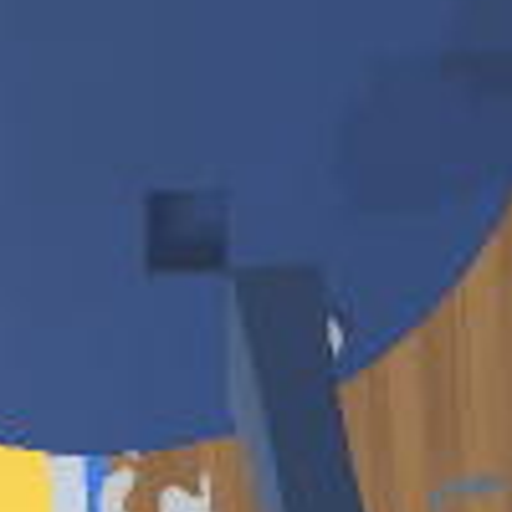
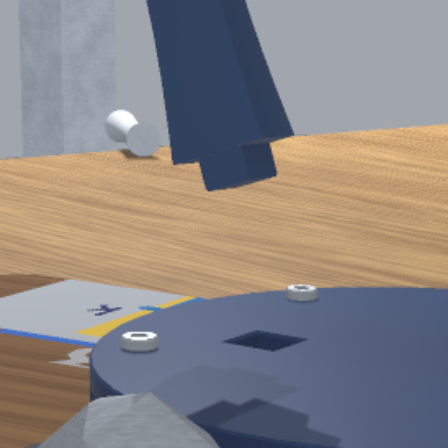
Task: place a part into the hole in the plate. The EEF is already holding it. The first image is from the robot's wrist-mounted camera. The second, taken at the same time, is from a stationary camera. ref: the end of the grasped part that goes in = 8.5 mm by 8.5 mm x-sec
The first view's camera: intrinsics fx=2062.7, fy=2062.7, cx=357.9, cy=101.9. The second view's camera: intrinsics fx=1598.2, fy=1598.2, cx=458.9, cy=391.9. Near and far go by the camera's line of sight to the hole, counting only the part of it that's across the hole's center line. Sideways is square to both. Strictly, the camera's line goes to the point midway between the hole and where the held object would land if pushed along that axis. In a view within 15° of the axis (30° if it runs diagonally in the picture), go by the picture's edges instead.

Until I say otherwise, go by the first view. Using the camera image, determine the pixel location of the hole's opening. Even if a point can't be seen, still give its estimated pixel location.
[189, 231]

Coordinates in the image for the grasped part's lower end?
[267, 303]

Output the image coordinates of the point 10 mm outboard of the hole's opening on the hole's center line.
[200, 253]

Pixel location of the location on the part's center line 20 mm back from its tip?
[291, 419]

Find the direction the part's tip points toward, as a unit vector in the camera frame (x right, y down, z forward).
[-0.16, -0.51, 0.85]

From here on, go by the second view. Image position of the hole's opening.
[265, 340]

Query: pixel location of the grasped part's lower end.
[242, 183]

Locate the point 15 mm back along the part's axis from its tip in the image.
[219, 92]

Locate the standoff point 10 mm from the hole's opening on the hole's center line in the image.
[265, 282]

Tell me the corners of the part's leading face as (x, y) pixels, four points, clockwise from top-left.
[208, 191], [249, 179], [276, 176], [235, 188]

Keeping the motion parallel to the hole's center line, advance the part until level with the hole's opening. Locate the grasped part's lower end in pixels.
[241, 345]

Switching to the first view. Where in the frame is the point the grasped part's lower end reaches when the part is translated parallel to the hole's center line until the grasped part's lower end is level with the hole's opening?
[232, 240]

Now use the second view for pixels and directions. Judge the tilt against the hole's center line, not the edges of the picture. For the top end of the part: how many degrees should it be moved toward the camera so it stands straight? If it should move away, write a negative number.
+12°

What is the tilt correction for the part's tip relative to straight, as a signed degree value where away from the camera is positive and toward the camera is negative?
+12°

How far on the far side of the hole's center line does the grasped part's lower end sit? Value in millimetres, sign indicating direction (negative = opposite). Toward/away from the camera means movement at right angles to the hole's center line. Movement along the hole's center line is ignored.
-4

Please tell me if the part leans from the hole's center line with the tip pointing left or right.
Right

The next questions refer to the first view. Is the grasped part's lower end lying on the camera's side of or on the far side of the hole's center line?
Far side

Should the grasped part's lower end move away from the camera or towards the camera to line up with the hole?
Towards
